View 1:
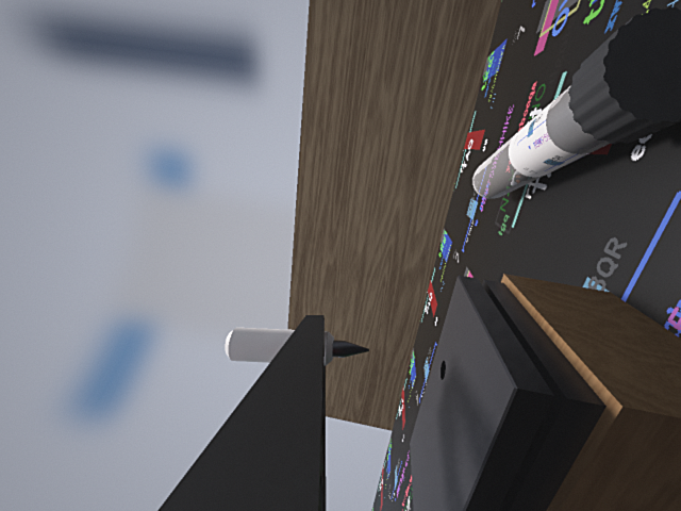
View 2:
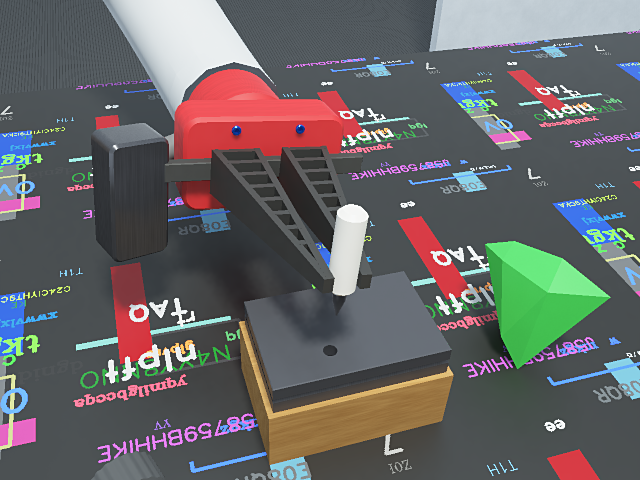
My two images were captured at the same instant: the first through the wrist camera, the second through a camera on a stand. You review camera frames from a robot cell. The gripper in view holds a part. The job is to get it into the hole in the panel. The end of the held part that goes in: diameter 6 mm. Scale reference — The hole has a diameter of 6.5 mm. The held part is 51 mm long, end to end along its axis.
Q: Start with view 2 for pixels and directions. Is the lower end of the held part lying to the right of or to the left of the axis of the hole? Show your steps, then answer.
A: Tip at (336, 314), hole at (330, 350)
Gap along the axis ≈ 25.9 mm
Pushed straight in, it lands at (333, 356)
Its miss has a component of 3.4 px to the right
Scale that way ≈ 2.26 px/mm
Offset = 3.4 / 2.26 = 1.5 mm
Answer: right

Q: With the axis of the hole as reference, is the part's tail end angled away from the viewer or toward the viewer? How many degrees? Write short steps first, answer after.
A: Tip at (336, 314)
50 mm back along its center line: (353, 212)
If it were straight, that would be at (343, 220)
The difference has a component of 10.1 px away from the viewer
At about 1.63 px/mm, that's 10.1 / 1.63 = 6.2 mm
Its tail end leans asin(6.2 / 50) = 7° that way, so its tip points toward the viewer
Answer: away, 7 degrees

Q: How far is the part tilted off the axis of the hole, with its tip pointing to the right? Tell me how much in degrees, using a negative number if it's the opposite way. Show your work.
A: Tip at (336, 314)
50 mm back along its center line: (353, 212)
If it were straight, that would be at (343, 220)
The difference has a component of 9.2 px to the right
At about 2.68 px/mm, that's 9.2 / 2.68 = 3.4 mm
Its tail end leans asin(3.4 / 50) = 4° that way, so its tip points to the left
Answer: -4

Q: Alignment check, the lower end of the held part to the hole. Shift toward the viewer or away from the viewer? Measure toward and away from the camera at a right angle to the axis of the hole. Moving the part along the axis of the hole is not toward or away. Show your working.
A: View 2: tip at (336, 314), hole at (330, 350)
View 1: tip at (369, 350), hole at (442, 370)
Let g be the gap along the axis, d the offset away from view 2's camera, and s the offset to the right in view 2
s ≈ 1.5 mm
In view 2 it looks 14.8 mm out along the axis: 0.66 g + 0.75 d = 14.8
In view 1 it looks 25.8 mm out along the axis: 0.97 g - 0.13 d + 0.22 s = 25.8
Solving: g = 25.9 mm, d = -3.0 mm
Answer: away
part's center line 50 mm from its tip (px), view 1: (232, 343)
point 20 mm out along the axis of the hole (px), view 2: (332, 319)
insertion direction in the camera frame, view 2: [-0.03, 0.77, 0.64]
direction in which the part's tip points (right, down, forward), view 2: [-0.11, 0.83, 0.54]
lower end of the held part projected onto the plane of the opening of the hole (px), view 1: (441, 364)
